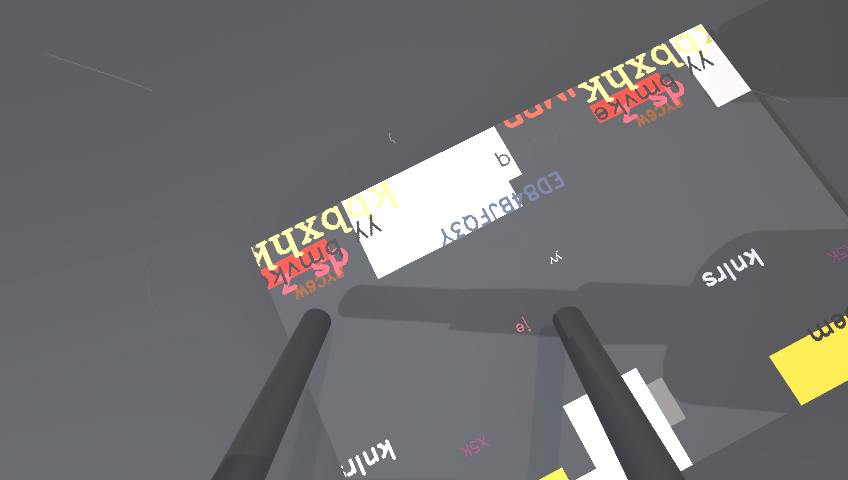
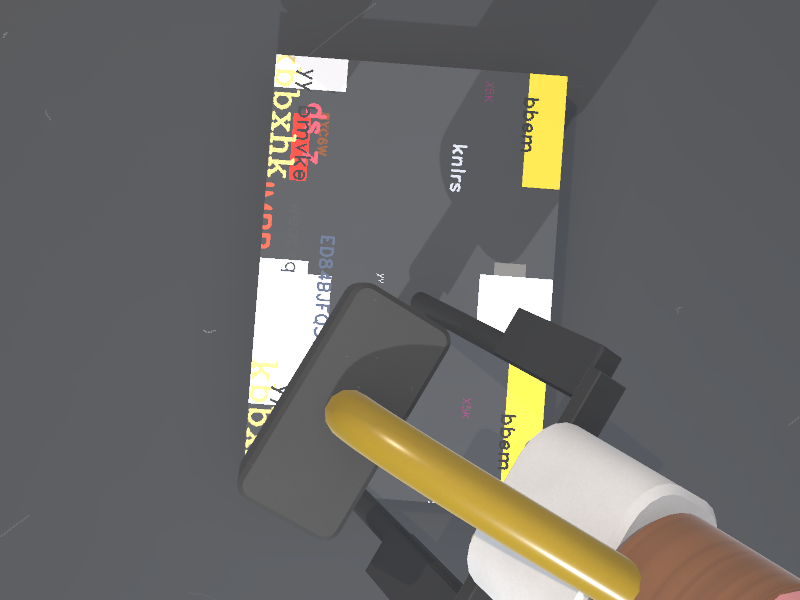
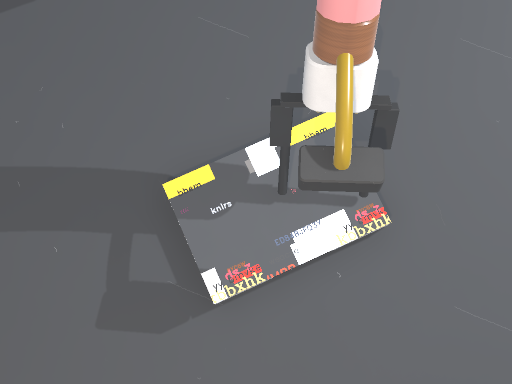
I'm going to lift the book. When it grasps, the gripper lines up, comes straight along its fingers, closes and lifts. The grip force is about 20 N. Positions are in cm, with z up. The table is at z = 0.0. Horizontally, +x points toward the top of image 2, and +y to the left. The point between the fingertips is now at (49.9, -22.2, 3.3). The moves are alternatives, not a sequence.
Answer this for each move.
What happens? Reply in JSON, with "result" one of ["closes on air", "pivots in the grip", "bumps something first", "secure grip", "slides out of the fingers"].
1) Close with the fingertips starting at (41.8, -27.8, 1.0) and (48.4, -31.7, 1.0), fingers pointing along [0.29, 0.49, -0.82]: {"result": "slides out of the fingers"}
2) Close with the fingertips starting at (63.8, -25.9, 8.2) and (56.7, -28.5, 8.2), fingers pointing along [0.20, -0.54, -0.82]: {"result": "closes on air"}
